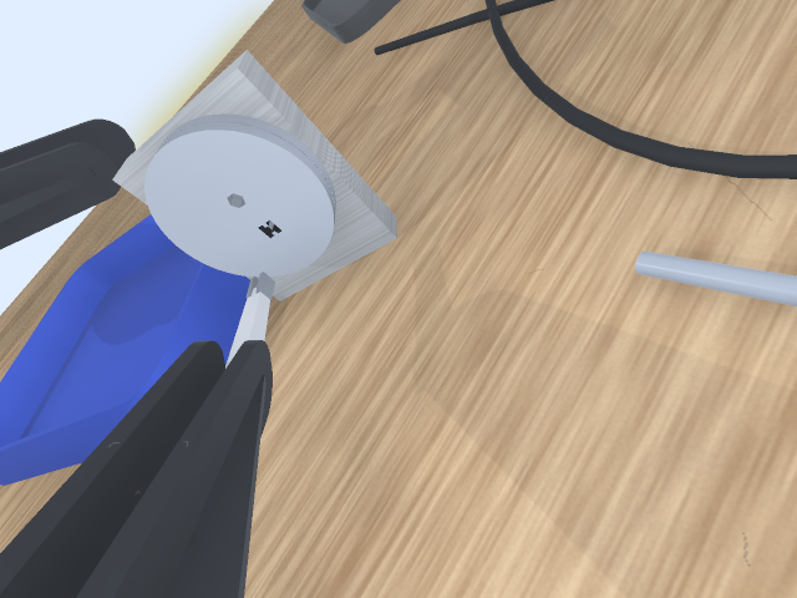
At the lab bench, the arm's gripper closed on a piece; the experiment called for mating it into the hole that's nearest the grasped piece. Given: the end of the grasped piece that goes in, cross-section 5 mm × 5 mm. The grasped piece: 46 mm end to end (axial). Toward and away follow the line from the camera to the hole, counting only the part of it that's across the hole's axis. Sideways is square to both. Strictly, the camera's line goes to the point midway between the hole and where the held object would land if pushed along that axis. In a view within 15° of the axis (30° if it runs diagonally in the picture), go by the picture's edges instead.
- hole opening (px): x=270, y=229
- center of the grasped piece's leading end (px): x=263, y=279
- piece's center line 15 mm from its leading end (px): x=254, y=318
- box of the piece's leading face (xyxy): [252, 271, 274, 287]
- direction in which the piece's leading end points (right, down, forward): [-0.03, -0.74, 0.67]
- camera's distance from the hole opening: 16.2 cm
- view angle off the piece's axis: 47 deg
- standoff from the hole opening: 24 mm

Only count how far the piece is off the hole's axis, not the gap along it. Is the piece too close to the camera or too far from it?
Too close

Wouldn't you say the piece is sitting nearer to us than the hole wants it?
Yes

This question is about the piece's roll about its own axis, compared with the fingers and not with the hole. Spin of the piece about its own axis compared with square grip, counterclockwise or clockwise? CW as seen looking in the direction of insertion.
counterclockwise

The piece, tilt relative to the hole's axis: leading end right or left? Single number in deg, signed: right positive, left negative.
-1
